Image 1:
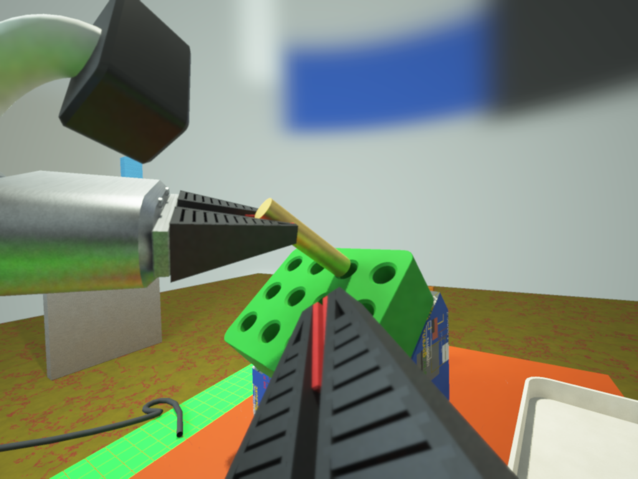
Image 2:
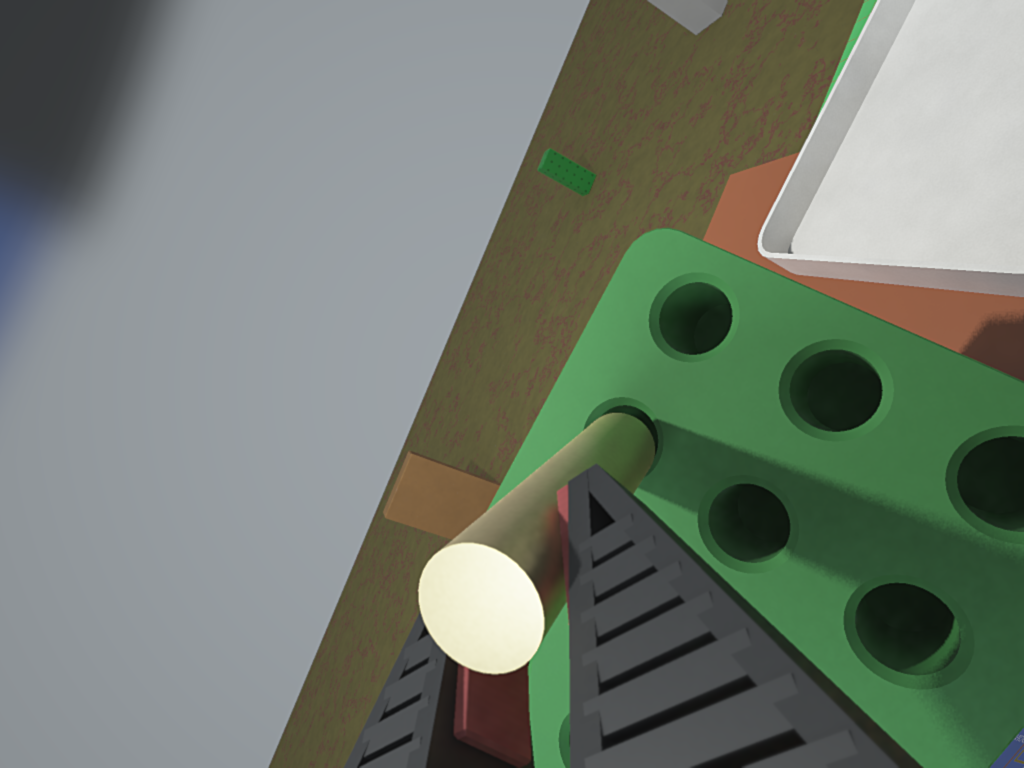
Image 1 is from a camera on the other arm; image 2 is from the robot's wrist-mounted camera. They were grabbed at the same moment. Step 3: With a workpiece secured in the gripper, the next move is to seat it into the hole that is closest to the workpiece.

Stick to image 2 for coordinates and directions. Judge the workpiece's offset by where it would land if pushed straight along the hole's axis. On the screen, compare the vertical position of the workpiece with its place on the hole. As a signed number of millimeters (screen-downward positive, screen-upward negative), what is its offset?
+1.7 mm
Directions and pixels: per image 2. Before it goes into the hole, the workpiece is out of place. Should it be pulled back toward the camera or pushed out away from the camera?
Pushed out
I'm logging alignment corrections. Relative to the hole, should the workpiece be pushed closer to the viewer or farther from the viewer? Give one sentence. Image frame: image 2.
It should be pushed farther from the viewer.
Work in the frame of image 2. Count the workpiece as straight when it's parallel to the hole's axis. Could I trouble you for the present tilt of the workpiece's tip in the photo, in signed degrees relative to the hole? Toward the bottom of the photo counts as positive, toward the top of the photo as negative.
-14°
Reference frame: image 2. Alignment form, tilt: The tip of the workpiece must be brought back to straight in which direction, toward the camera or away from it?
The tip must be brought back 8° toward the camera.
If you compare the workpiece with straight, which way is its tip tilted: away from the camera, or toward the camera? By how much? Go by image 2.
Away from the camera, 8 degrees
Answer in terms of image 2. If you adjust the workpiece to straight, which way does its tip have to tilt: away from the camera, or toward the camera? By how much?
Toward the camera, 8 degrees
